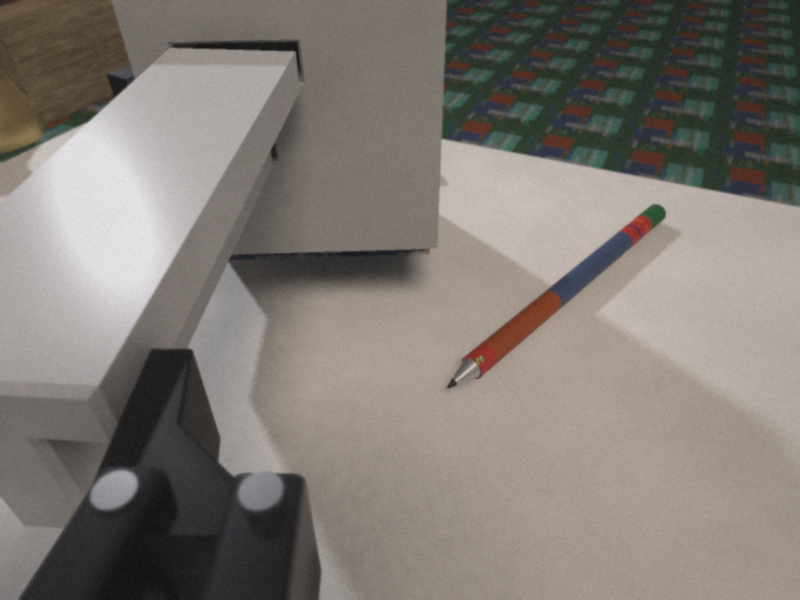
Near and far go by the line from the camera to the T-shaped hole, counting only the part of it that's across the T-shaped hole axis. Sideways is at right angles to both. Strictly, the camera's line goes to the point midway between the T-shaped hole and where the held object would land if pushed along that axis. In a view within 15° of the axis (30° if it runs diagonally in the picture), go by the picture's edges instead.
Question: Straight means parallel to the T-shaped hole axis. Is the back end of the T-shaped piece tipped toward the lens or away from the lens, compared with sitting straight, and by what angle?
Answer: Away from the lens, 4°
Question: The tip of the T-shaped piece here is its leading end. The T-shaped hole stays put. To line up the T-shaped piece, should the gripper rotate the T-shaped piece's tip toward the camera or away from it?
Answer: Rotate the tip 4° away from the camera.
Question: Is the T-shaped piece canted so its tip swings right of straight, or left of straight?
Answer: Right
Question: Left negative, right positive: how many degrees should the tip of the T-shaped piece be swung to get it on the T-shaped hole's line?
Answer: -4°
